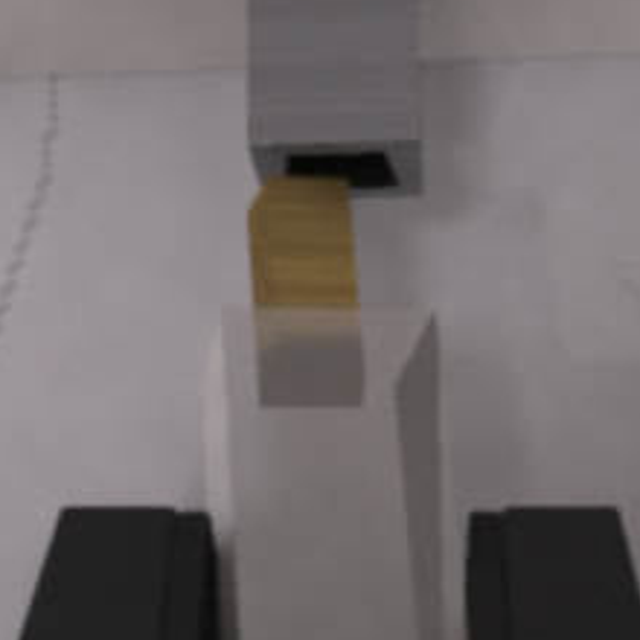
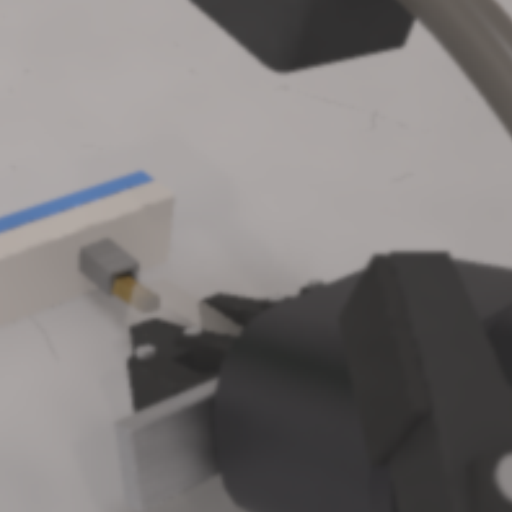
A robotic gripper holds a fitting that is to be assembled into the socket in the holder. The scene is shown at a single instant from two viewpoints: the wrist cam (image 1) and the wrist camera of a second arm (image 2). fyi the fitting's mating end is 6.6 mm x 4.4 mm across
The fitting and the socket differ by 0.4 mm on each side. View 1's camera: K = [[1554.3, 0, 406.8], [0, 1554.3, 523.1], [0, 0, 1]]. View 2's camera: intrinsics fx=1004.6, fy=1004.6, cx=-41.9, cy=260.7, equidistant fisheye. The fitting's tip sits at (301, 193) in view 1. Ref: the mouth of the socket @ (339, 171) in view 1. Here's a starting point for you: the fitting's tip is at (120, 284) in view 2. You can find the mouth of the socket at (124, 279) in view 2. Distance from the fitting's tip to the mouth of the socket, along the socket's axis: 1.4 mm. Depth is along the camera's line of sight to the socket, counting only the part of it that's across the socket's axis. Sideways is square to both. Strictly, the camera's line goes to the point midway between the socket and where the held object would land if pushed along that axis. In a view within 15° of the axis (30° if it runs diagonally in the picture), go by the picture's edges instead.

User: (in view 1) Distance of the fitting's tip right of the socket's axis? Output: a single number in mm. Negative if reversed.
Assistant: -2.4

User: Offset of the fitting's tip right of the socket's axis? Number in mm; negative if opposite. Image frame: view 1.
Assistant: -2.4

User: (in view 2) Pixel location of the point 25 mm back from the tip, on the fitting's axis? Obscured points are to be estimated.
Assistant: (179, 323)

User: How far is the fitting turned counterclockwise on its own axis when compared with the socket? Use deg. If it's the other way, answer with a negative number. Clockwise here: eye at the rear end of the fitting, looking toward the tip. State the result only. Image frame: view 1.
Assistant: -14

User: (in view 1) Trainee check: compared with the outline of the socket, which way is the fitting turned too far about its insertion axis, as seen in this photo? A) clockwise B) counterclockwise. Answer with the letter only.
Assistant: A

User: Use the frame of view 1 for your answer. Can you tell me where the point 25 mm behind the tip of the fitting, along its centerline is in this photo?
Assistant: (330, 566)

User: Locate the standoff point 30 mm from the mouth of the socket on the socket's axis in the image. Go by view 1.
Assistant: (345, 631)

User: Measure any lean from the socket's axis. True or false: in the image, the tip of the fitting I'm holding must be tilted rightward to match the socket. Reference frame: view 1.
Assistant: True

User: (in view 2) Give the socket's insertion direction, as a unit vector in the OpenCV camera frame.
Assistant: [-0.49, -0.49, 0.72]

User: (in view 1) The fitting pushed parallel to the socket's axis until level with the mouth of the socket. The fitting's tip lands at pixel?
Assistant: (301, 172)

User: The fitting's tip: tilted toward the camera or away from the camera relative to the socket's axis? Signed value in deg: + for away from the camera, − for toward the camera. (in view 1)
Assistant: 4

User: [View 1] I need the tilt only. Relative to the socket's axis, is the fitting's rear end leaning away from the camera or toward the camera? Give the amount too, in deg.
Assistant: Toward, 4 deg

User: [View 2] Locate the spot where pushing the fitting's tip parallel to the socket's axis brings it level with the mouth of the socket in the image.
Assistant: (117, 281)
